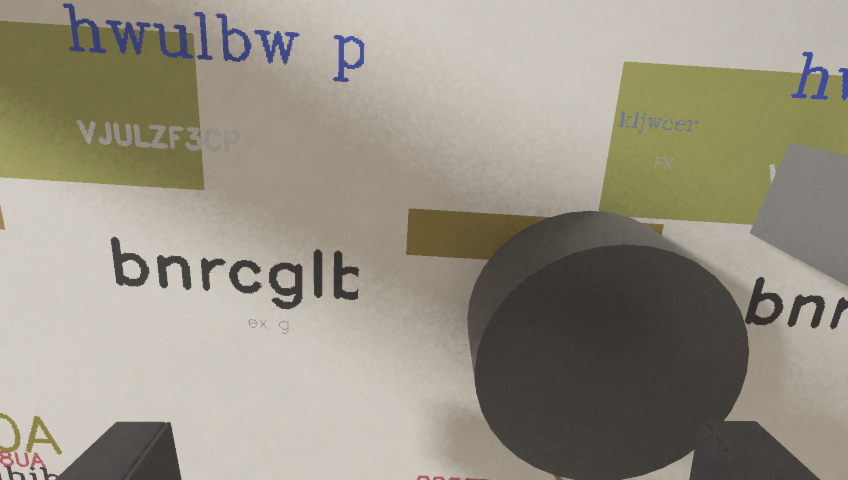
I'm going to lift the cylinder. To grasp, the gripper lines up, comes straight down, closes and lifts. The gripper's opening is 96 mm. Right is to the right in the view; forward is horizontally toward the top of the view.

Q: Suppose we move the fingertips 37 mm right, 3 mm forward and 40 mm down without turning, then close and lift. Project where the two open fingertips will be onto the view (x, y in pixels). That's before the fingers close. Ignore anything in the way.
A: [390, 347] and [767, 346]

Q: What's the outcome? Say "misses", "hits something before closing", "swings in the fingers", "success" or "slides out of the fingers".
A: success

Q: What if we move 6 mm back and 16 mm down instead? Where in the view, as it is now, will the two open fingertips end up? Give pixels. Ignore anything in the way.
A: [215, 438] and [653, 438]
